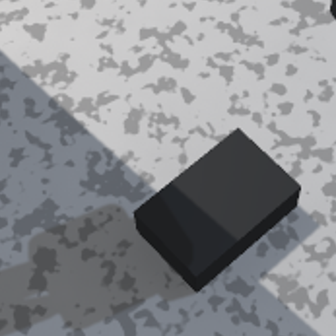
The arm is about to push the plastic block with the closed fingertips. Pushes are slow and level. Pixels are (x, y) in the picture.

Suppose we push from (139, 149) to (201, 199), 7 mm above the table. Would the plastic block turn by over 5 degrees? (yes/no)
no
